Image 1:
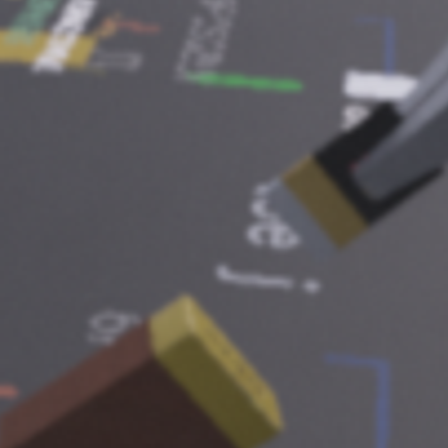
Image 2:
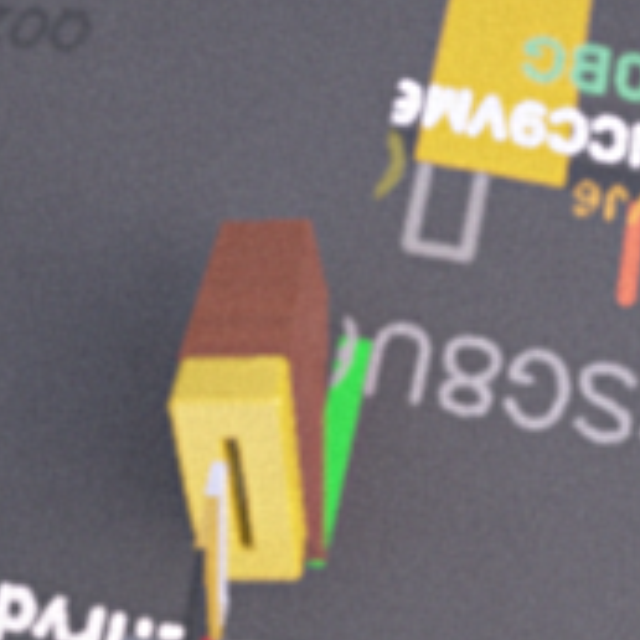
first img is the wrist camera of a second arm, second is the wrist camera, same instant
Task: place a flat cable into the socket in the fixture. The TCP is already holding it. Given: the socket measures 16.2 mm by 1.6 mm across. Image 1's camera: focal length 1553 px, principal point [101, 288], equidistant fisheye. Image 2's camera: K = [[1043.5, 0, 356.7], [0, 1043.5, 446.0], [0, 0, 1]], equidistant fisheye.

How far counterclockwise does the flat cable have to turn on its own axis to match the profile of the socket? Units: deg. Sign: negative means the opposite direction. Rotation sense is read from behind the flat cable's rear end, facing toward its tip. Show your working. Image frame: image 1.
Across its tip, its midline runs from [260, 194] to [319, 264]
Matched to the socket, that would run from [260, 196] to [318, 261]
So it's rolled about 7° clockwise
So: 7

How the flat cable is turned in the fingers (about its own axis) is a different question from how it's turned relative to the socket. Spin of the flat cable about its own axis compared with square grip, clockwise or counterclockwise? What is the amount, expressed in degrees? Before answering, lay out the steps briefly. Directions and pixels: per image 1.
Across its tip, its midline runs from [260, 194] to [319, 264]
Square in the fingers, that would run from [260, 194] to [319, 264]
So it's rolled about 0°
So: 0°

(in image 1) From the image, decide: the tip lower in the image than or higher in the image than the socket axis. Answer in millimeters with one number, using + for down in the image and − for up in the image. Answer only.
-13.3

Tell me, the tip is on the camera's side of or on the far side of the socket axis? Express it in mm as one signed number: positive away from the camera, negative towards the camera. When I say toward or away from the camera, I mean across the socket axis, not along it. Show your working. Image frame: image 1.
Image 1: tip at [289, 229], socket at [236, 363]
Image 2: tip at [219, 536], socket at [238, 497]
Let g be the gap along the axis, d the offset away from image 1's camera, and s the offset downward in image 1
s ≈ -13.3 mm
In image 1 it looks 18.8 mm out along the axis: 0.97 g + 0.24 d + 0.01 s = 18.8
In image 2 it looks -1.0 mm across the axis (right is positive): 0.96 d - 0.26 s = -1.0
Solving: g = 20.7 mm, d = -4.6 mm
So: -4.6

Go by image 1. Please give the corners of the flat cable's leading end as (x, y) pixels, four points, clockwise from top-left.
[259, 192], [318, 262], [319, 265], [260, 195]

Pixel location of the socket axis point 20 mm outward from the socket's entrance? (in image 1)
[336, 298]

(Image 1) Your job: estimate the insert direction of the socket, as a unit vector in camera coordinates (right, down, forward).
[-0.79, 0.54, 0.28]

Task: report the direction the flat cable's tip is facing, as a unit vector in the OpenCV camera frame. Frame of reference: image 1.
[-0.77, 0.58, 0.28]

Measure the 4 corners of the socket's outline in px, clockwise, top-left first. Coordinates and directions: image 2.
[221, 439], [236, 438], [253, 550], [239, 550]

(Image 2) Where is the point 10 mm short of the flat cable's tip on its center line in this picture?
[204, 621]

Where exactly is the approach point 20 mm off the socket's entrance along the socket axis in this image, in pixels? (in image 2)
[213, 638]

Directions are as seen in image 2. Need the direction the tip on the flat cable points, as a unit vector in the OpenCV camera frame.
[0.02, -0.59, 0.80]

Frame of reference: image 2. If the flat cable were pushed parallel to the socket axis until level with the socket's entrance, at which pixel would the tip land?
[247, 393]

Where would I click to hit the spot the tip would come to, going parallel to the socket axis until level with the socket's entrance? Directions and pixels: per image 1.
[185, 299]

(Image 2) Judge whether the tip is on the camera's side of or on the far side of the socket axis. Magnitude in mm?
camera's side, 14.1 mm

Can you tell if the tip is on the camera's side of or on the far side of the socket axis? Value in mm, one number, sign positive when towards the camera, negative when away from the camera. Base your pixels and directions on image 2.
14.1
